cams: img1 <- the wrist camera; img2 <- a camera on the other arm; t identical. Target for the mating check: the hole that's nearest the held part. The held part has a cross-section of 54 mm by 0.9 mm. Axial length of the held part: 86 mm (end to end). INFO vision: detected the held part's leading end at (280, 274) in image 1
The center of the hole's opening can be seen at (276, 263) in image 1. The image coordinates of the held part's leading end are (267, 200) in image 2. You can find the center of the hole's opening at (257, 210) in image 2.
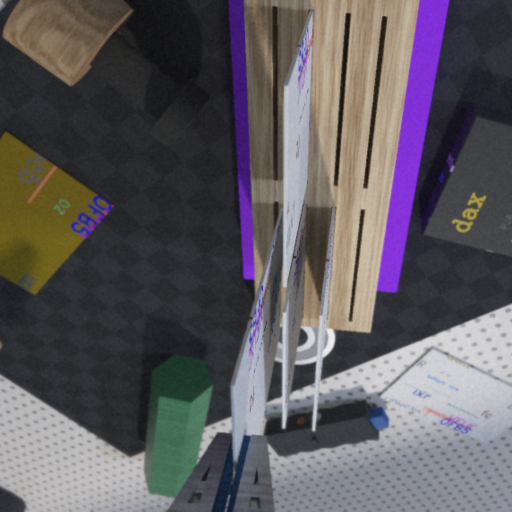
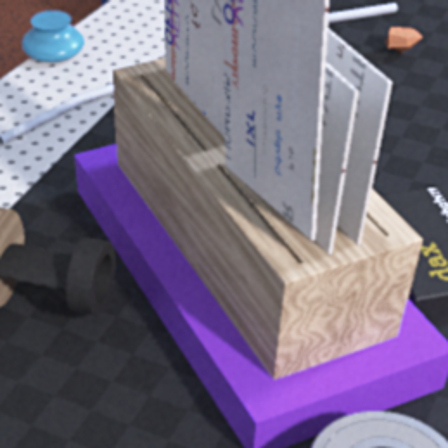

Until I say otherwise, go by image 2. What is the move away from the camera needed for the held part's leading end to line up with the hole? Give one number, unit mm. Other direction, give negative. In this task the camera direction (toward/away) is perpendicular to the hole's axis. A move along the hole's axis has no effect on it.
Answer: +0.4
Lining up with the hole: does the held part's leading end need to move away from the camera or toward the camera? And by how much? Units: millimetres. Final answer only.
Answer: away, 0.4 mm
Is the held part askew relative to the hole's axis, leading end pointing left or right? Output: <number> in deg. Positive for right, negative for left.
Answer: +4
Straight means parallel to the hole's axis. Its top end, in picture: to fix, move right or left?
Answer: right
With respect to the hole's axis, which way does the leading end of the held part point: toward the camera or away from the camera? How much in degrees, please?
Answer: toward, 8°
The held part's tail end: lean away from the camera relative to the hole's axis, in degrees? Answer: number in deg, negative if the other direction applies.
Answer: +8
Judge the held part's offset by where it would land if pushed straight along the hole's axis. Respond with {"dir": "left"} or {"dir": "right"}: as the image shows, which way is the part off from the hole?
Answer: {"dir": "right"}
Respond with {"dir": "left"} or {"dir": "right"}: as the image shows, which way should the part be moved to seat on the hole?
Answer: {"dir": "left"}
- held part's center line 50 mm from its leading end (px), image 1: (259, 367)
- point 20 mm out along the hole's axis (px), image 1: (267, 300)
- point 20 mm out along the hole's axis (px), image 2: (261, 154)
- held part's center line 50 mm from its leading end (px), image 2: (270, 31)
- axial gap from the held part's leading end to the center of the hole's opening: 4.2 mm
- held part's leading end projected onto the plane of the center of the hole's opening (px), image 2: (266, 212)
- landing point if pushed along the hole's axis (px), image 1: (282, 267)
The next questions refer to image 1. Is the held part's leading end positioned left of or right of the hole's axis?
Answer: right
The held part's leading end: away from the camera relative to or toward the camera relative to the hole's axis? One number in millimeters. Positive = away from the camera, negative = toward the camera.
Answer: +1.4
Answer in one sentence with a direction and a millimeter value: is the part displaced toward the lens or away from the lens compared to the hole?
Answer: It is displaced 1.4 mm away from the lens.
